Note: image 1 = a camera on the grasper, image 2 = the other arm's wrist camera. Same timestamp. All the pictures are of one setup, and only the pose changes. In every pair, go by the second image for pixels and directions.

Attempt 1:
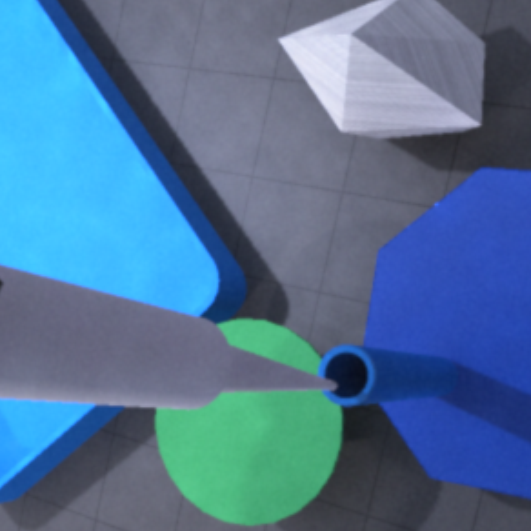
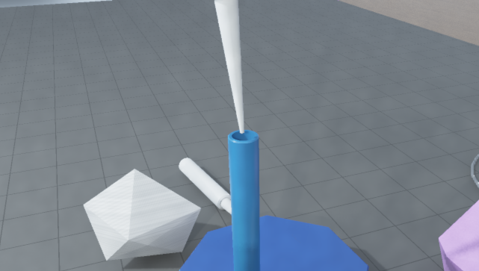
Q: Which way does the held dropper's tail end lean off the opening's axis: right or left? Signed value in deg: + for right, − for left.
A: -5
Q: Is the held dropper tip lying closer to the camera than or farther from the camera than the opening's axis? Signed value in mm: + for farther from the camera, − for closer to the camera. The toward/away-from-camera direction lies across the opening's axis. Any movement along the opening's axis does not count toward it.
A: -2.6
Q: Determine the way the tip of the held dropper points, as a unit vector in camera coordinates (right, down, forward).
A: [0.09, 0.87, 0.48]

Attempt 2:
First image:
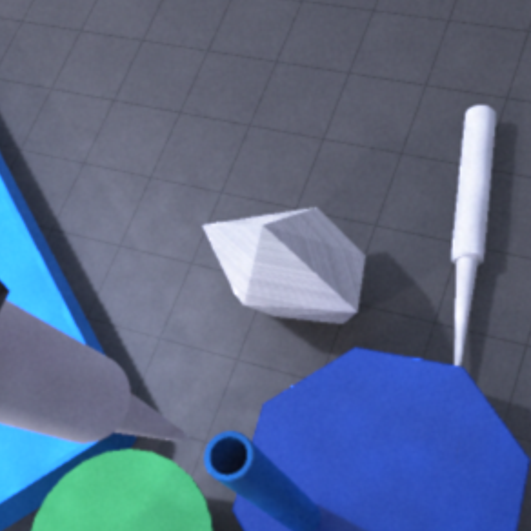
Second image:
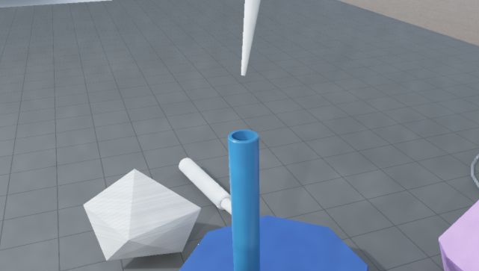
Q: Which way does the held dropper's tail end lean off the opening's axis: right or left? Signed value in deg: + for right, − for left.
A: 8
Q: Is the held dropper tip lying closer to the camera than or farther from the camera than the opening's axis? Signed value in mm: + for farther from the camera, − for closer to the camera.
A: -2.5
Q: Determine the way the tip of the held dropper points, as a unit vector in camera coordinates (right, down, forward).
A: [-0.14, 0.82, 0.56]

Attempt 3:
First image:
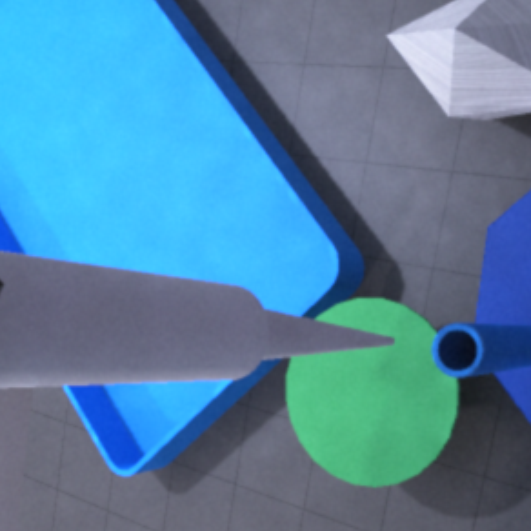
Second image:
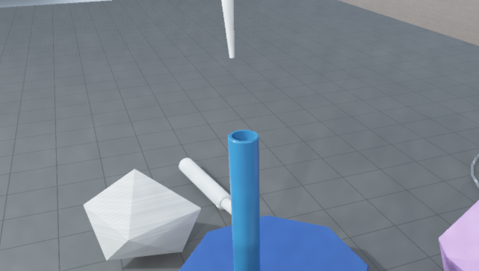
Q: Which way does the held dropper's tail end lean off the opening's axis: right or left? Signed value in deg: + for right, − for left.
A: -2
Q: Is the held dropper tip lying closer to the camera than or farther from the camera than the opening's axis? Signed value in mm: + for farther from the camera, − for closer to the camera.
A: 0.7
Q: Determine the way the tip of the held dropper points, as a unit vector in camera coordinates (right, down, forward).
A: [0.04, 0.87, 0.49]

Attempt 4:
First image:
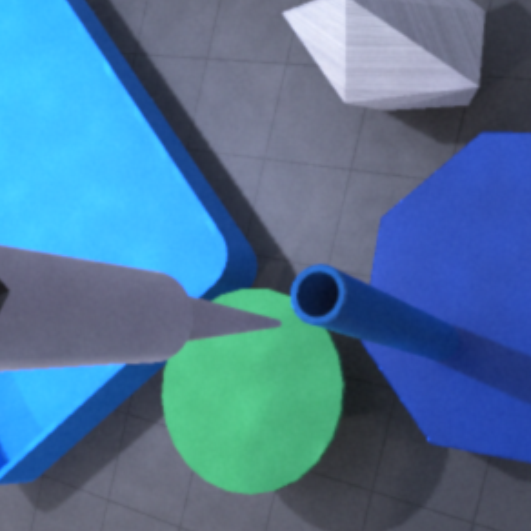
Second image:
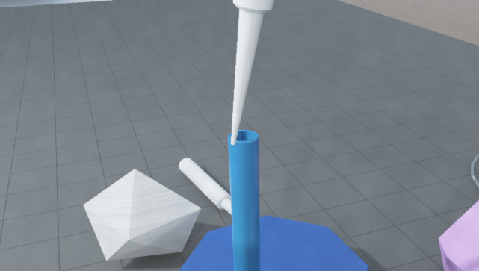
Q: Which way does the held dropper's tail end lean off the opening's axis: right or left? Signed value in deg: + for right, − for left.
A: 9
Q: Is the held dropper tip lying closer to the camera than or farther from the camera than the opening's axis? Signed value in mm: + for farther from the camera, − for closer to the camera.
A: -8.7
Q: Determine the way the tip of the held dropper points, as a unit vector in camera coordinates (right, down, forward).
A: [-0.16, 0.84, 0.51]

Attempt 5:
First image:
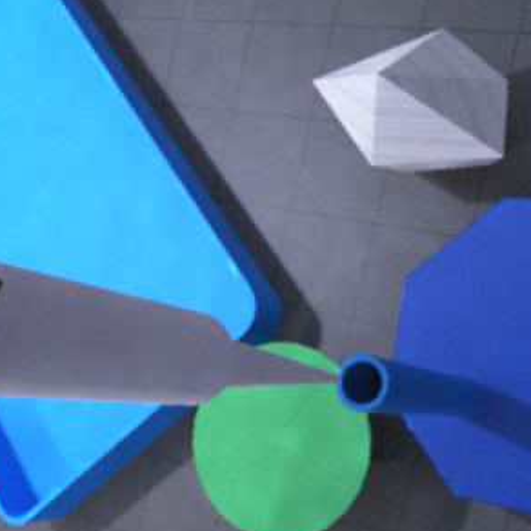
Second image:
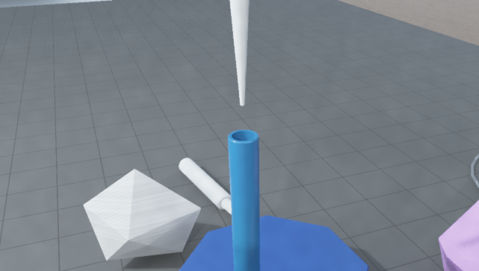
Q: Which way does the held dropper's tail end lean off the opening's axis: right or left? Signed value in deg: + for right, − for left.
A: 0
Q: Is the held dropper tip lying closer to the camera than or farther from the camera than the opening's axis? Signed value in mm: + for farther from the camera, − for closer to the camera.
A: 0.0
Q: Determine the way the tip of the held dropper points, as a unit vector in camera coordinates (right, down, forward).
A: [0.00, 0.86, 0.50]

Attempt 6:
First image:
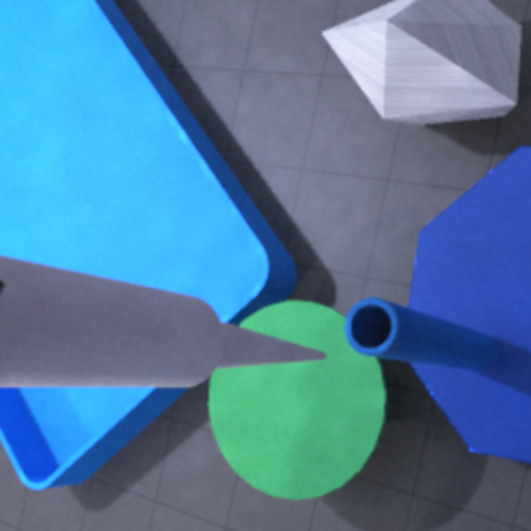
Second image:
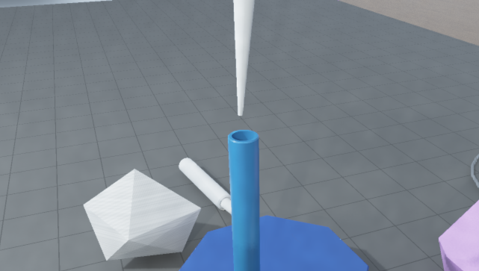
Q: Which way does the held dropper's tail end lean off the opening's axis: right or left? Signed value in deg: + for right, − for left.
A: 3
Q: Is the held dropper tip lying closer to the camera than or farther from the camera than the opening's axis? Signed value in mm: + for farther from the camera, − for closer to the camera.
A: -8.1
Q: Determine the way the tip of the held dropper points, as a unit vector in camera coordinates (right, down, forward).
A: [-0.05, 0.87, 0.48]
